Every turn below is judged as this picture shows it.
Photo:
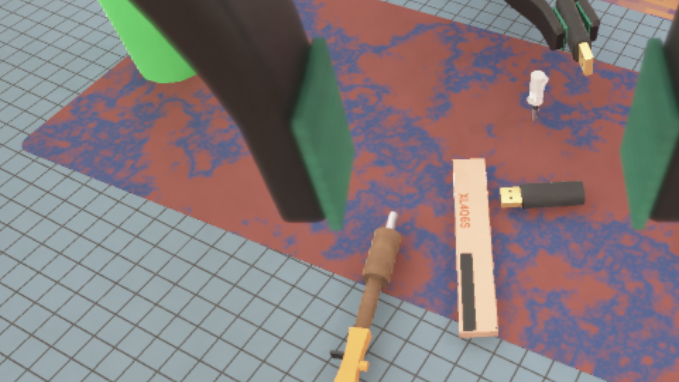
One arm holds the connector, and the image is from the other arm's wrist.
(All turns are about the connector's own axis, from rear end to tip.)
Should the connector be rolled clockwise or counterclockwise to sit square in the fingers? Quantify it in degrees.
Clockwise, 9 degrees
